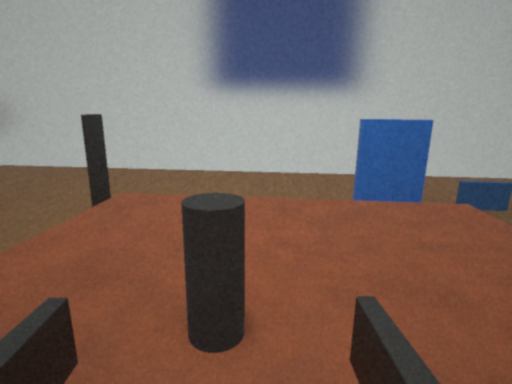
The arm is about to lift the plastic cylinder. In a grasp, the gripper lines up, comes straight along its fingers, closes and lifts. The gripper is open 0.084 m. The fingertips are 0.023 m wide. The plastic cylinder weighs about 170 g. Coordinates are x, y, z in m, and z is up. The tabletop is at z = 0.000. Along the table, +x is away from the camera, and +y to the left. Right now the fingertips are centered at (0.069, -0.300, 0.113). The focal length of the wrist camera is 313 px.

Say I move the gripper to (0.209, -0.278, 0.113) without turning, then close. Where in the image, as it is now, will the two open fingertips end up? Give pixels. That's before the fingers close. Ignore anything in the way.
(151, 201) and (266, 201)

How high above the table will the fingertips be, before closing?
0.113 m

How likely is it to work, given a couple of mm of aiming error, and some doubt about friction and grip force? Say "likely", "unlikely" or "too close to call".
likely

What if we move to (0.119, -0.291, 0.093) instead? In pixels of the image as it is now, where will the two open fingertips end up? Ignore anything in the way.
(121, 295) and (300, 295)

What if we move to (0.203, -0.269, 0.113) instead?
(135, 203) and (253, 203)

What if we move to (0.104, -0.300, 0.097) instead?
(125, 308) and (324, 307)
